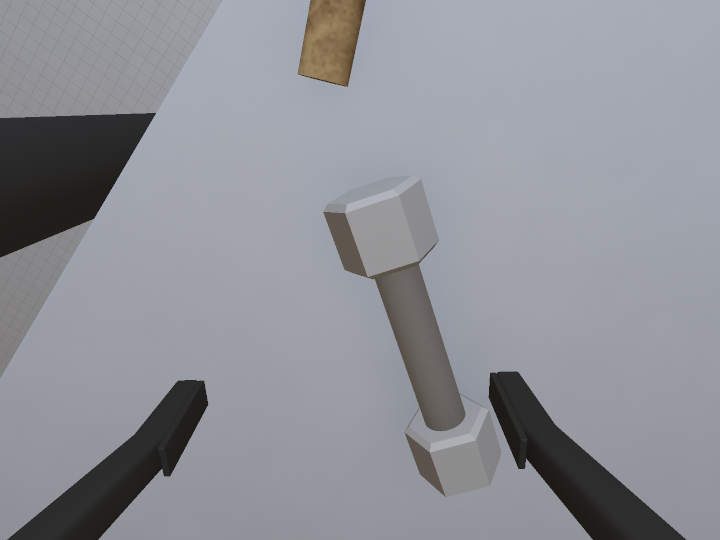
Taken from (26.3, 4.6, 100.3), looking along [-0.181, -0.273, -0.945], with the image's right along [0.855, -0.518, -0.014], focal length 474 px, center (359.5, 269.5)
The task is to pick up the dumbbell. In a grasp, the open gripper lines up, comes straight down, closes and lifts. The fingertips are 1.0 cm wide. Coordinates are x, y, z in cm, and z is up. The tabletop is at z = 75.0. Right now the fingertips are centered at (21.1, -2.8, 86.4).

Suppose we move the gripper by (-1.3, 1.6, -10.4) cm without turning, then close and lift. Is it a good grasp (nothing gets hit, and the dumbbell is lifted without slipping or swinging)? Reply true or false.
false

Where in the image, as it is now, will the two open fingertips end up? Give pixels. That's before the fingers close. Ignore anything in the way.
(231, 271) and (407, 266)

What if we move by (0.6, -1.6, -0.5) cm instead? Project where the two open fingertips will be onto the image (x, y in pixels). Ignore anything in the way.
(252, 409) and (522, 402)

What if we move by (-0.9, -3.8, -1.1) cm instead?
(256, 458) and (505, 452)
